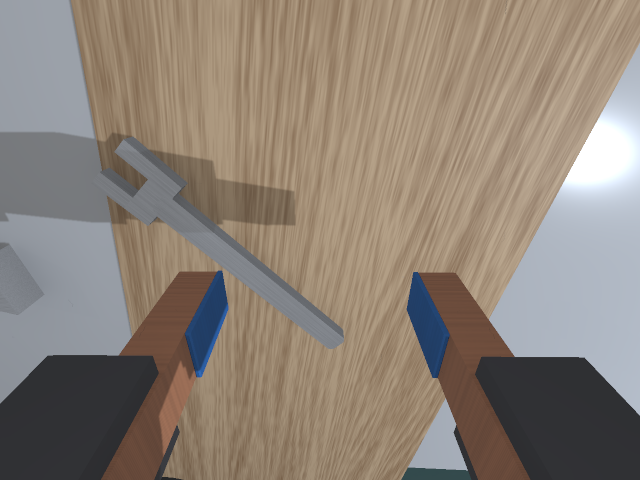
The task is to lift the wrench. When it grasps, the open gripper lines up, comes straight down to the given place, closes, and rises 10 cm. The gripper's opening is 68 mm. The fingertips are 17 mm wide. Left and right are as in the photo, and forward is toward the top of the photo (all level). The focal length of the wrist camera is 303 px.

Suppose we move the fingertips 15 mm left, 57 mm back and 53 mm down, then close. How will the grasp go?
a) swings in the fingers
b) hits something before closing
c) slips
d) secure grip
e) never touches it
d
